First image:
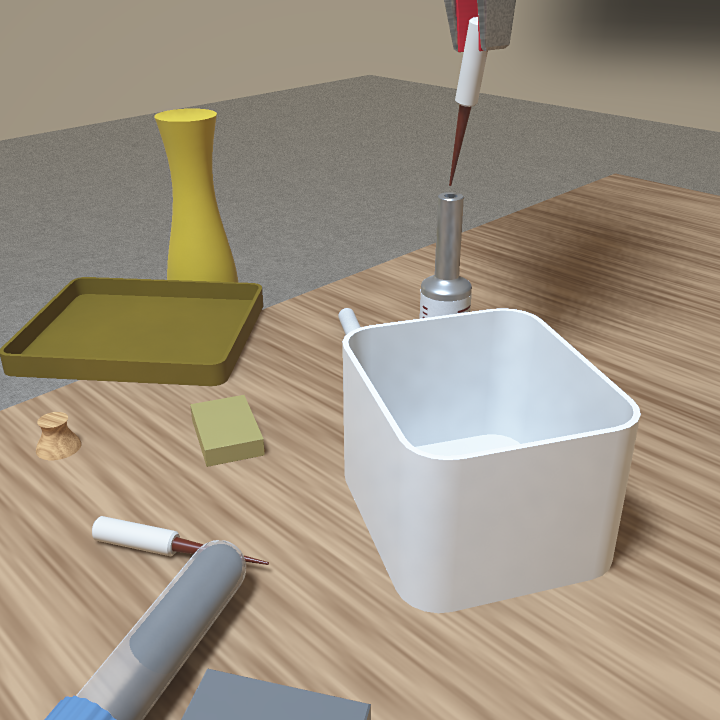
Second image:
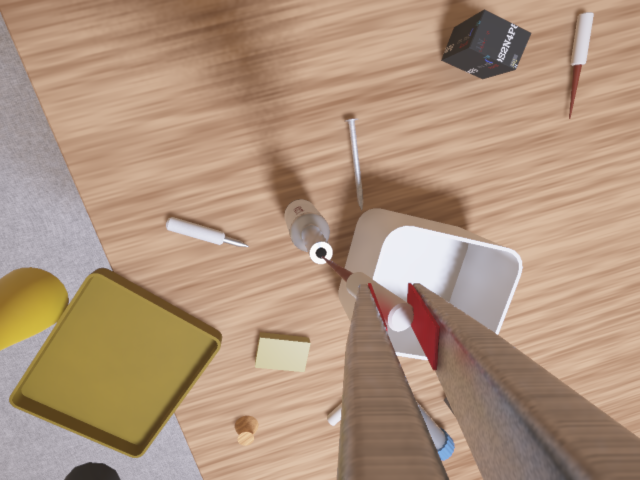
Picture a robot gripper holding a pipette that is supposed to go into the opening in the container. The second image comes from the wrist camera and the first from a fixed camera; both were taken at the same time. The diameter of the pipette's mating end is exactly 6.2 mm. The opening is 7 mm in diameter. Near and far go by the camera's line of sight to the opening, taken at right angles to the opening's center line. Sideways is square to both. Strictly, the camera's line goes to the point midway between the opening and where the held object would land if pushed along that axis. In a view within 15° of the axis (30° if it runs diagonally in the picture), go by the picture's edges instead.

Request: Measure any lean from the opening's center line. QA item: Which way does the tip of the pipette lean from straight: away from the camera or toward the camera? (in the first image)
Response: The tip leans 9° away from the camera.
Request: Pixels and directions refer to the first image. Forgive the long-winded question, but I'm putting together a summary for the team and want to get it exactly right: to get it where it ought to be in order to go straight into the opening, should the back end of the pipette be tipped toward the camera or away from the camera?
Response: Away
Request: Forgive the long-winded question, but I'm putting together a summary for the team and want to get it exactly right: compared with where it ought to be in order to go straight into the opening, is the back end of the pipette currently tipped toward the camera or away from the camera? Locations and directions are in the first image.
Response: Toward
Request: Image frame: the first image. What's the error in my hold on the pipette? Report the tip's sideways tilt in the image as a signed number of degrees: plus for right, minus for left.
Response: -7°
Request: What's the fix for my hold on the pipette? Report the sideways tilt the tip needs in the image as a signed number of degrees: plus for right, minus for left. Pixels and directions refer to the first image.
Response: 7°
